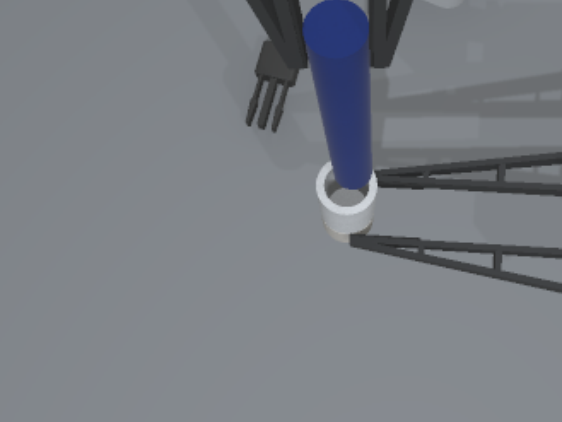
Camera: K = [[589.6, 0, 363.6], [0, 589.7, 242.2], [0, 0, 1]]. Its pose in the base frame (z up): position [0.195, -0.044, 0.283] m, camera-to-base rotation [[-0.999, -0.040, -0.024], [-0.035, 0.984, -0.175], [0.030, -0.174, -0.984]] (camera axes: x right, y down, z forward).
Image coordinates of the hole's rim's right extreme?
[369, 184]
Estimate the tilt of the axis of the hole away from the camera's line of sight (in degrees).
18
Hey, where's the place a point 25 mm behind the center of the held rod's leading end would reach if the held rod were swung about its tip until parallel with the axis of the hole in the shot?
[352, 141]
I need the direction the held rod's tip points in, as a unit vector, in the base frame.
[-0.05, 0.04, -1.00]
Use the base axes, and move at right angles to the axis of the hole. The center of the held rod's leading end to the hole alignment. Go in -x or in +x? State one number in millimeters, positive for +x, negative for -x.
1.9
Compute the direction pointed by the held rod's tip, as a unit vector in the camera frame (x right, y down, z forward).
[0.02, 0.21, 0.98]
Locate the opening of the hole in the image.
[346, 185]
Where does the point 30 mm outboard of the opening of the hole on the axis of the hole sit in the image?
[345, 151]
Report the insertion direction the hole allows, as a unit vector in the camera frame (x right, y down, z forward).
[-0.02, 0.22, 0.98]
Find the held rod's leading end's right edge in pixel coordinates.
[372, 170]
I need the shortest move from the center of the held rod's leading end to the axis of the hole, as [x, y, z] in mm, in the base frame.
[1.9, 3.2, 0.1]
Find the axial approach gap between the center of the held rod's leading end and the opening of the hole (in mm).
4.9
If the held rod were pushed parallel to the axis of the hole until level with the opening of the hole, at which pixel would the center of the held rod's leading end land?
[352, 176]
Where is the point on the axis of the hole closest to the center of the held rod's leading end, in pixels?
[346, 180]
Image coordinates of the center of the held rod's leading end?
[352, 171]
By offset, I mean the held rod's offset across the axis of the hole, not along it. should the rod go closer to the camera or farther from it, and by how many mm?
closer to the camera, 3.1 mm
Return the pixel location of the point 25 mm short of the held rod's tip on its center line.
[349, 141]
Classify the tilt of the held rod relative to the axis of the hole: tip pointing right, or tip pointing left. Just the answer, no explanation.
Right
